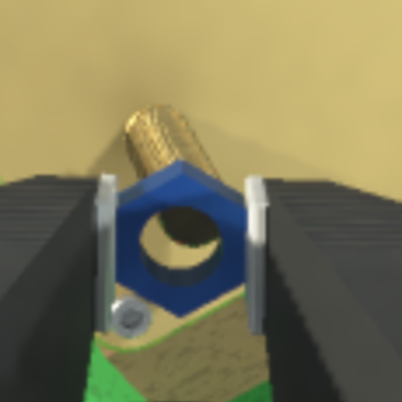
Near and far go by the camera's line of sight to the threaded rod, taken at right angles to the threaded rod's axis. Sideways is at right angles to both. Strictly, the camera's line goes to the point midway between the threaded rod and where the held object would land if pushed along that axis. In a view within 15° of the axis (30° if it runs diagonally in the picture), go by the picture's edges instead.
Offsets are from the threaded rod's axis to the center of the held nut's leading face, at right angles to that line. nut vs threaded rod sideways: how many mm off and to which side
2.2 mm, left
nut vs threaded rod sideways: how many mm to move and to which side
2.2 mm, right
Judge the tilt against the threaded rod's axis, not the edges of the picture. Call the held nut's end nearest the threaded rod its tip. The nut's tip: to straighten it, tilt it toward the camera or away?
Toward, by 8.1°.
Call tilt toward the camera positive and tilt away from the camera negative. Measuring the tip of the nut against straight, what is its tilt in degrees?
-8.1°
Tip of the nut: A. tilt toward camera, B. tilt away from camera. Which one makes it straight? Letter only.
A
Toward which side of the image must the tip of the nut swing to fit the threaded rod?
Left
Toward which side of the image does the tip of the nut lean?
Right
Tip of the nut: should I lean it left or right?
Left.
